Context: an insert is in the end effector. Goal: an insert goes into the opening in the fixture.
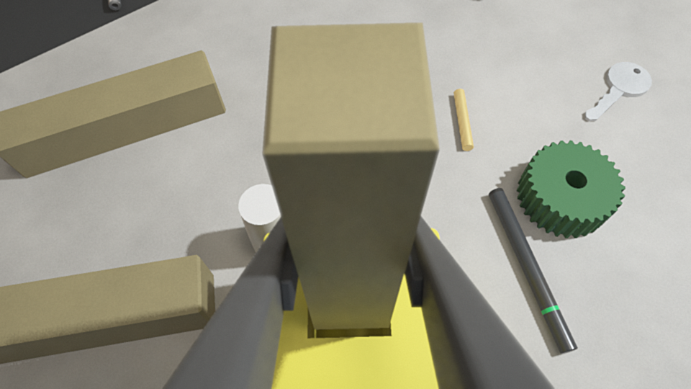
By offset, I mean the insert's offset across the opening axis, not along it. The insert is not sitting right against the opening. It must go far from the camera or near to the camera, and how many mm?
Near to the camera, by 0.6 mm.

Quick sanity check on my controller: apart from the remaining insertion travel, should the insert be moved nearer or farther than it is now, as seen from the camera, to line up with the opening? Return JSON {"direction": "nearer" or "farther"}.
{"direction": "nearer"}

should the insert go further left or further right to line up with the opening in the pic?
further left
